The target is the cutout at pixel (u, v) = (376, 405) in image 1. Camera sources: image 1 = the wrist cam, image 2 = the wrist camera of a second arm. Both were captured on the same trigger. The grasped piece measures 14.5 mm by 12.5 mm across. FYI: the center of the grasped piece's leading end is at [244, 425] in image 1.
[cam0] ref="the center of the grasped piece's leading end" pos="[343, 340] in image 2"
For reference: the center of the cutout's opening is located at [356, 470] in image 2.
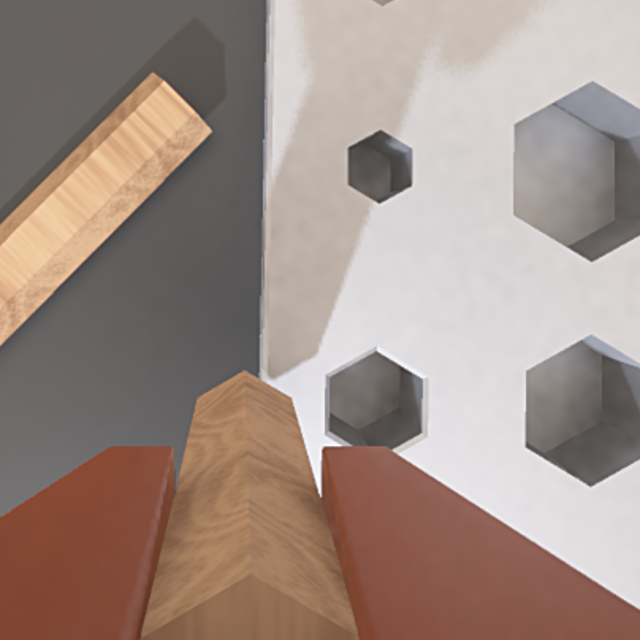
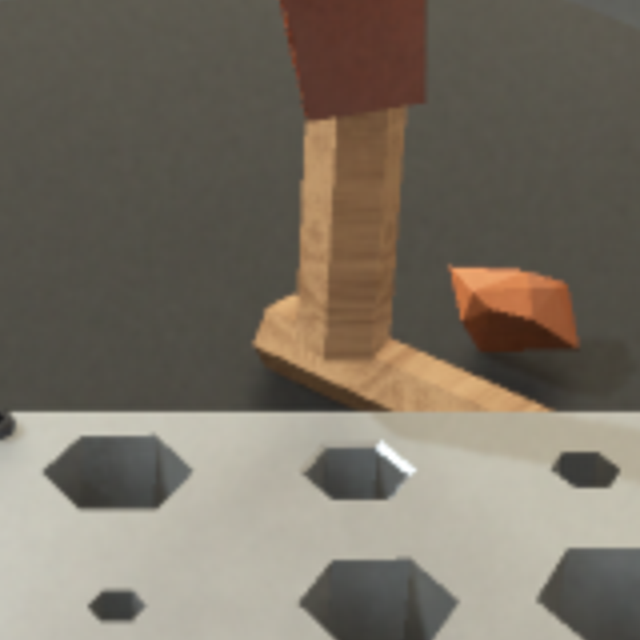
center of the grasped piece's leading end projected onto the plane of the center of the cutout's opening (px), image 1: [244, 409]
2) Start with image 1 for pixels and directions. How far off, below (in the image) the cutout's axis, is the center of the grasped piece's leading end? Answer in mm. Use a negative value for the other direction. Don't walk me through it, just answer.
1
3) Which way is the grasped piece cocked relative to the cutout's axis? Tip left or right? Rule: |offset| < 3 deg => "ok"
ok
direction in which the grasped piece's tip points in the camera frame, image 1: [-0.01, 0.03, 1.00]
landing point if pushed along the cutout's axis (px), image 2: [338, 400]
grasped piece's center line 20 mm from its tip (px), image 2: [349, 224]
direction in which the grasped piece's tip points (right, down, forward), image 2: [-0.07, 0.88, 0.47]
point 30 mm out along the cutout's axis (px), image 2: [370, 292]
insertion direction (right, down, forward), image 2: [-0.08, 0.88, 0.46]
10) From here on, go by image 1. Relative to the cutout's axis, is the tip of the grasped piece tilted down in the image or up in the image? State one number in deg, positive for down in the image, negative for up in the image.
-1
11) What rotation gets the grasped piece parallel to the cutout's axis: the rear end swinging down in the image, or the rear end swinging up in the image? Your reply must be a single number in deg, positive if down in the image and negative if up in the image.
-1
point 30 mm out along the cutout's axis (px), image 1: [413, 454]
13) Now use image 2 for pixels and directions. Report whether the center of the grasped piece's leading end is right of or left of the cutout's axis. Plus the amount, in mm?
4 mm left
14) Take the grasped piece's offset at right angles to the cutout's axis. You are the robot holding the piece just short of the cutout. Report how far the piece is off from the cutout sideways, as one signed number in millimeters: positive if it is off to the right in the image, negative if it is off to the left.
-4 mm
